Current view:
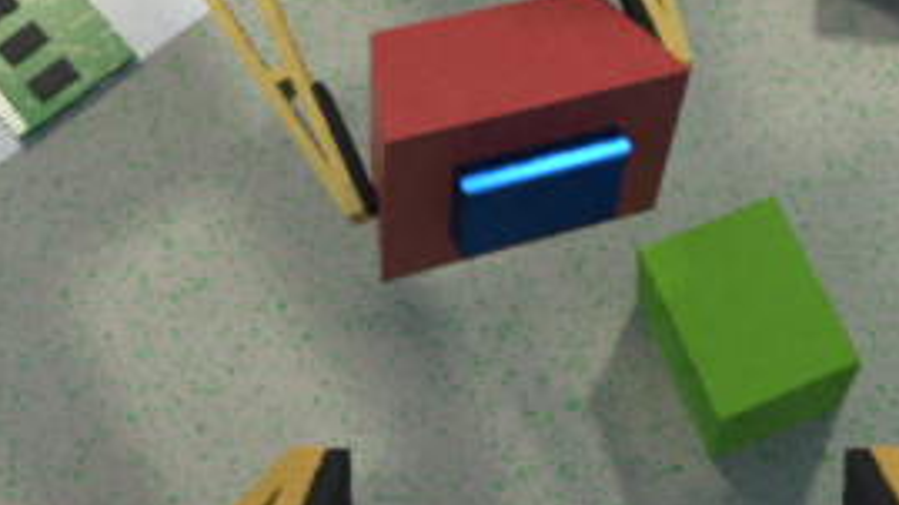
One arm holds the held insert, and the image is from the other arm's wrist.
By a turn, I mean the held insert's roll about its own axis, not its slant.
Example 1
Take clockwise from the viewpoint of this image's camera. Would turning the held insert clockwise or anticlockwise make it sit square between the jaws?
anticlockwise
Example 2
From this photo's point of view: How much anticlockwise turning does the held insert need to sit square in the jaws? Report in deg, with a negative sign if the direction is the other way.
18
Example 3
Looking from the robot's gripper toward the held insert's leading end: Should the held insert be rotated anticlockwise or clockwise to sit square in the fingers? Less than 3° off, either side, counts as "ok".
clockwise
